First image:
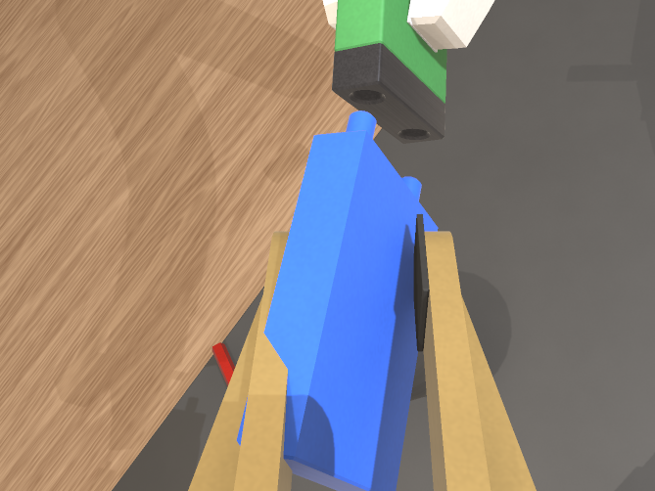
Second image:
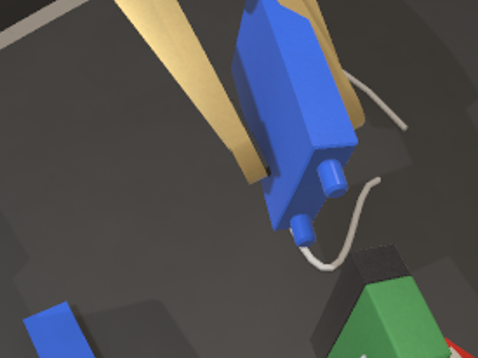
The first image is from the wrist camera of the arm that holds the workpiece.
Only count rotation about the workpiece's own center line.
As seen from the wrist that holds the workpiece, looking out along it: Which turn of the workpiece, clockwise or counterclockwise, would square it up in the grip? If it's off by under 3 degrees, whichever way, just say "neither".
Clockwise
